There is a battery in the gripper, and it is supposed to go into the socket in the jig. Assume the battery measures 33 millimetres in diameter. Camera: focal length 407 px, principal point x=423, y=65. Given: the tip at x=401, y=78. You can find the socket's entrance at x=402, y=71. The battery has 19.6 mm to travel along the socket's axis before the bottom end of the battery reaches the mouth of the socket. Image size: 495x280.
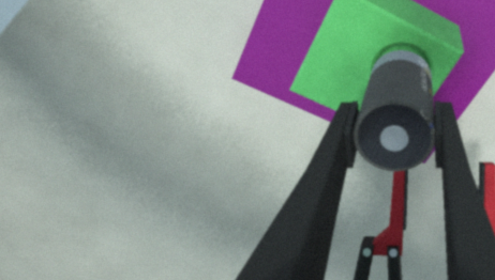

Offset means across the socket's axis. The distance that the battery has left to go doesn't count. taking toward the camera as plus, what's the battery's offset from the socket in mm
+6.0 mm
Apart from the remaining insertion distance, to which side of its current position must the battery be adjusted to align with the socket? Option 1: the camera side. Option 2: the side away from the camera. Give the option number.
2
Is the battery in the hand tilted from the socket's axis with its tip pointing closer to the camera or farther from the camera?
Farther
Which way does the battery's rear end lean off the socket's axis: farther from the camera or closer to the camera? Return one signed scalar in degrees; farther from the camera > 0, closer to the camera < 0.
-7
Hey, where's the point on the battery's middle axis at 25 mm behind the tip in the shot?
x=399, y=98
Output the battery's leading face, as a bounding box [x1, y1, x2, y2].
[370, 50, 431, 105]
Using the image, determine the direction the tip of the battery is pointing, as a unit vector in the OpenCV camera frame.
[-0.01, -0.36, 0.93]
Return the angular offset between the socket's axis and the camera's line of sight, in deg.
29
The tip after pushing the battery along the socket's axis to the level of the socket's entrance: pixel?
x=402, y=62
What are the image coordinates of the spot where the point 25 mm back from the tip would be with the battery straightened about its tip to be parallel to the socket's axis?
x=398, y=104
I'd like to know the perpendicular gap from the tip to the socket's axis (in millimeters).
6.0
